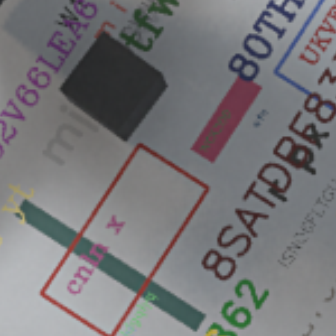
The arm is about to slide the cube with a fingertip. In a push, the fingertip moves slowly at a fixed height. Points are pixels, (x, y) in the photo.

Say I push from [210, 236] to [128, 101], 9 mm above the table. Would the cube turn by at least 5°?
No.
